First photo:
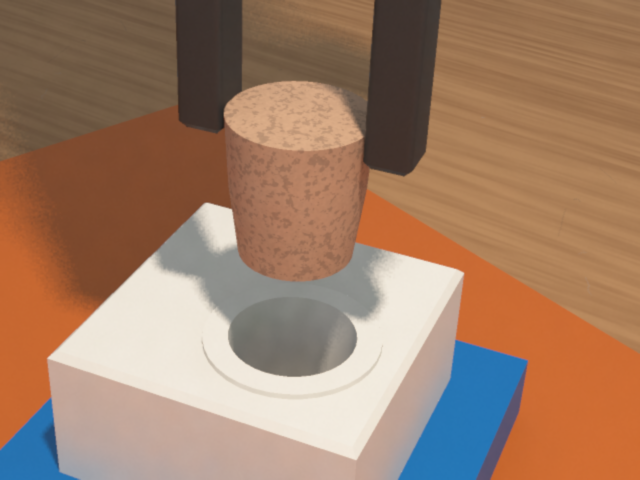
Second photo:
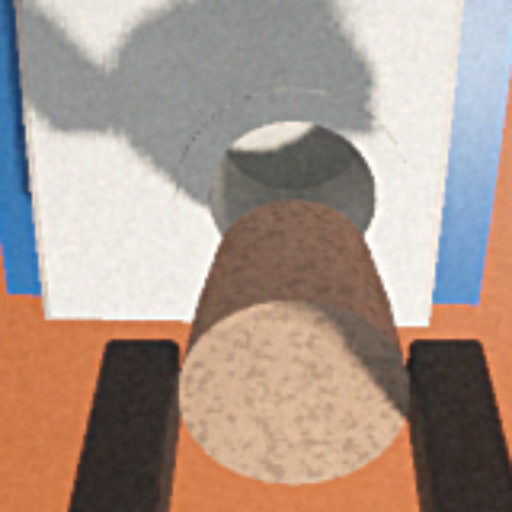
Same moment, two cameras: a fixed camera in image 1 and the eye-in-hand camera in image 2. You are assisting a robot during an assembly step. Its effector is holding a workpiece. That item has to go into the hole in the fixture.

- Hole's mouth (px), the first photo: (292, 335)
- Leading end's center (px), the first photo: (295, 248)
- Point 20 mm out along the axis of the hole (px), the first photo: (295, 268)
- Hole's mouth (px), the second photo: (292, 199)
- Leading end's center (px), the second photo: (293, 270)
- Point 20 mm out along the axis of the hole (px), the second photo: (293, 252)
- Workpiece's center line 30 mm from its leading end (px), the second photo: (294, 377)
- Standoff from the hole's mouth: 25.8 mm
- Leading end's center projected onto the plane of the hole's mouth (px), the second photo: (292, 200)
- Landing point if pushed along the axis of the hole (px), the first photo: (292, 335)
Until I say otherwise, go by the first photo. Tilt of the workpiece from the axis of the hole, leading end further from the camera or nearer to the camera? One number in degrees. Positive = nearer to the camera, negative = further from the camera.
0
